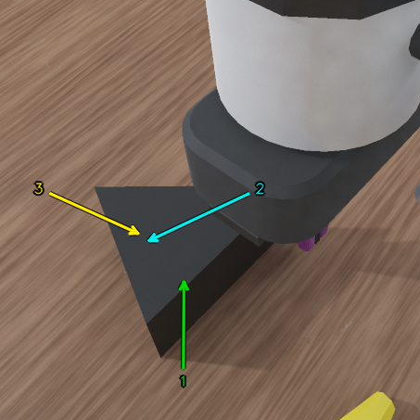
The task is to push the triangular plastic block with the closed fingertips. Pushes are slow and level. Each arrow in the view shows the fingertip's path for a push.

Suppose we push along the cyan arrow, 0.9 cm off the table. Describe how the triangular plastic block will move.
It slides, and turns counterclockwise by about 15° (seen from above).
